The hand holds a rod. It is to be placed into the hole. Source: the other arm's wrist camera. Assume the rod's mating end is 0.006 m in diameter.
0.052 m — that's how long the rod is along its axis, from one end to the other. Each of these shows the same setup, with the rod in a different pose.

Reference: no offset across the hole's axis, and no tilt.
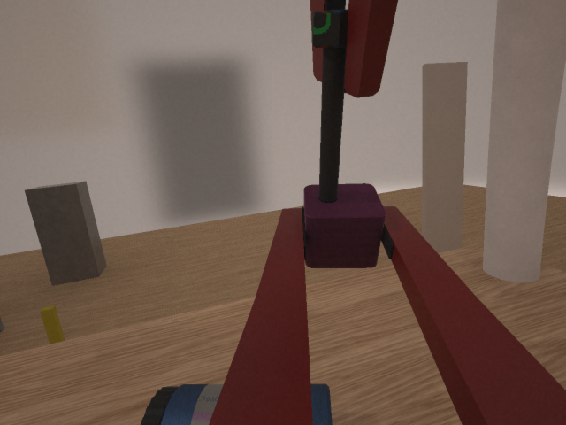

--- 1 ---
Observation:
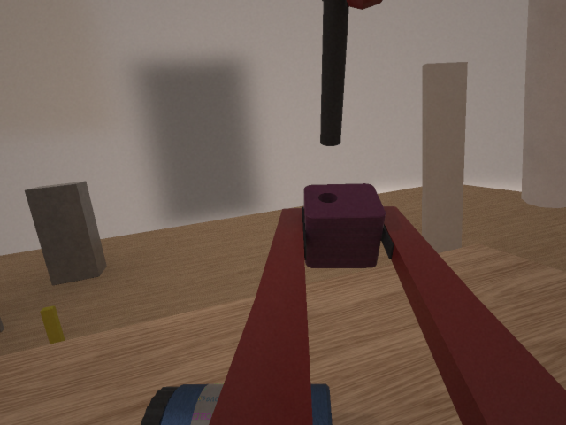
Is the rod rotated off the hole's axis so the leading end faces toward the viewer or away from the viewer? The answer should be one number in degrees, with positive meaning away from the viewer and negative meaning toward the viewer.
+0.2
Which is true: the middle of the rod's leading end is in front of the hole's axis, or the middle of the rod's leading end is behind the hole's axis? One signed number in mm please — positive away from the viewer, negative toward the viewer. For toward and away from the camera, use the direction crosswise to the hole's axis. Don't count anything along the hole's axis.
-0.1
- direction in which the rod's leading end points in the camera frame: [0.06, 0.83, 0.56]

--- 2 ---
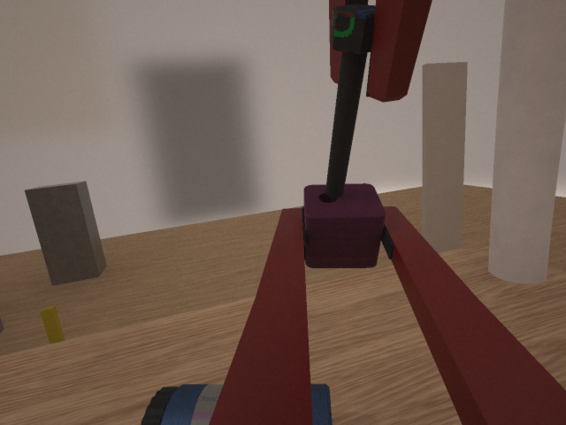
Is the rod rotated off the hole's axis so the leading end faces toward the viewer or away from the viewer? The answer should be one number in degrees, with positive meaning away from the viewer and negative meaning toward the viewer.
+9.2
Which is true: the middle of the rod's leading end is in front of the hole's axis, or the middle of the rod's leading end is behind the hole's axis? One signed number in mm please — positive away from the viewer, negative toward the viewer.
+2.5
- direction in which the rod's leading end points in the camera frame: [0.02, 0.73, 0.69]

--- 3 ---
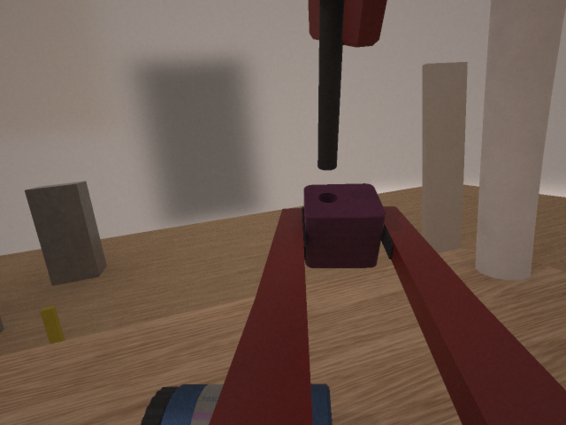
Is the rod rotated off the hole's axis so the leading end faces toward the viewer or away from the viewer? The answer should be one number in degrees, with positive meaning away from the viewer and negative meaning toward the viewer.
-0.6
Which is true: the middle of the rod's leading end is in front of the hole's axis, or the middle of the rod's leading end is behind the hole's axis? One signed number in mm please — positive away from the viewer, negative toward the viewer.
+1.4
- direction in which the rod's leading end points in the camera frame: [0.06, 0.84, 0.54]

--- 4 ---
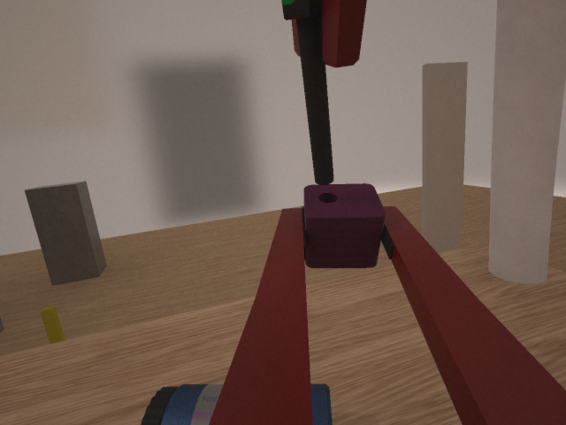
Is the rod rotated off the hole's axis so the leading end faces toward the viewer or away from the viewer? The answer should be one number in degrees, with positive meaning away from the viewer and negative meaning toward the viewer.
+2.7
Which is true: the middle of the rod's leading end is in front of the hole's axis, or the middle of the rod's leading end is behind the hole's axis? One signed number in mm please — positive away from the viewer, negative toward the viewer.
-1.2
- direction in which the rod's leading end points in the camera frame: [0.17, 0.80, 0.57]

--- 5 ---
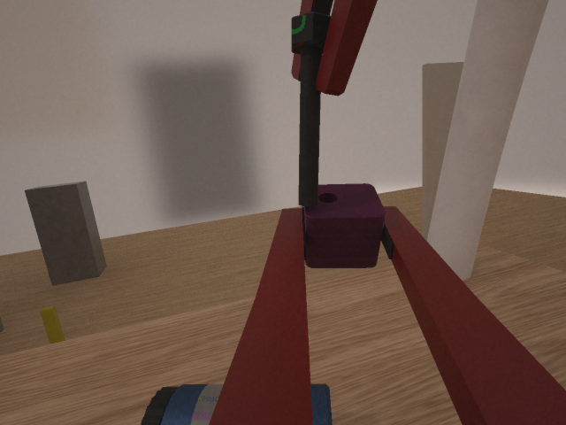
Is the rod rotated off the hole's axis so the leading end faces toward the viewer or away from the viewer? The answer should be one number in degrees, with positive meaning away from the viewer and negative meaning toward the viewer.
-22.0
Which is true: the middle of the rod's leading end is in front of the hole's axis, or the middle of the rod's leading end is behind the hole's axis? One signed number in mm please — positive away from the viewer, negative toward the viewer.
-6.9
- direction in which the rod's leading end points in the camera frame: [0.00, 0.98, 0.21]

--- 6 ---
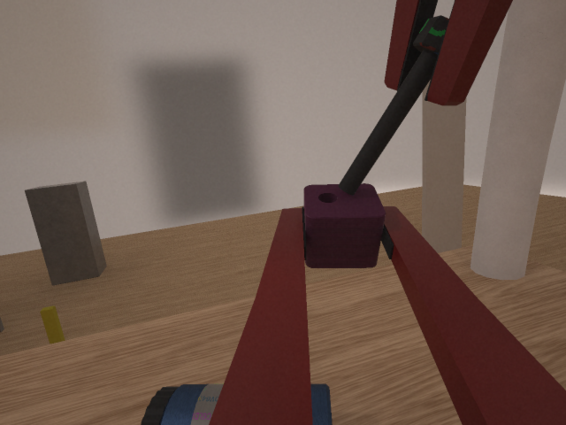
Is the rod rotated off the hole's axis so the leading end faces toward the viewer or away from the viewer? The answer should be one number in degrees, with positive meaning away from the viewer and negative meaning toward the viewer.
-12.2
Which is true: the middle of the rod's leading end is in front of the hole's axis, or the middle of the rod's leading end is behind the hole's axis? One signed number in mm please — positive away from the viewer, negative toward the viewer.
+2.9
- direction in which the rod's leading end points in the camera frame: [-0.44, 0.80, 0.41]
